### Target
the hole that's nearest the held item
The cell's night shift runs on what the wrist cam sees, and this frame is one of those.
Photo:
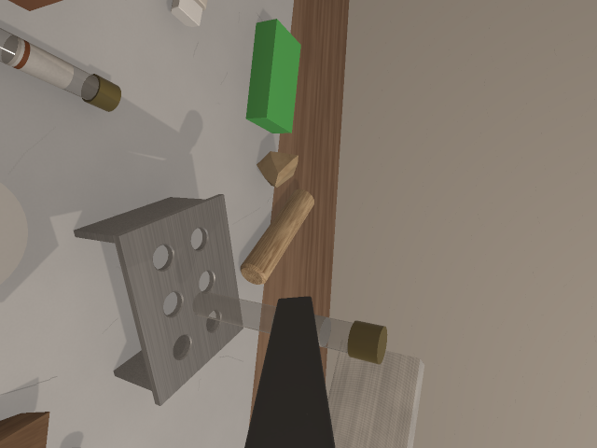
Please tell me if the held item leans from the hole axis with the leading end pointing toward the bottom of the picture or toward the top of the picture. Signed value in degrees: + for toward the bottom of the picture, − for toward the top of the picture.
0.0

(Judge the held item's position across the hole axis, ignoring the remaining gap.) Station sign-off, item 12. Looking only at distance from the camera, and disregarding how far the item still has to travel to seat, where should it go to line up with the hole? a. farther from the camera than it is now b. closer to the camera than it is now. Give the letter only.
a

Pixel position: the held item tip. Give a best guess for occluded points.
x=200, y=303

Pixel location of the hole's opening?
x=173, y=304

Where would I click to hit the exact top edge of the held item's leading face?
x=203, y=292

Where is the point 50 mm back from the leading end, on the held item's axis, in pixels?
x=310, y=328

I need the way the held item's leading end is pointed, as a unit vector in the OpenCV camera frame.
[-0.88, -0.08, 0.46]

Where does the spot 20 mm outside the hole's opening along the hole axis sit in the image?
x=209, y=313

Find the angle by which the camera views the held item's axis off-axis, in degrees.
50.2 degrees

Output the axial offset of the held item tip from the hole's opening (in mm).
15.6 mm

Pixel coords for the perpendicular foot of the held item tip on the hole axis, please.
x=201, y=311

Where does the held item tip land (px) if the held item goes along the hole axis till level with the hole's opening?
x=172, y=296
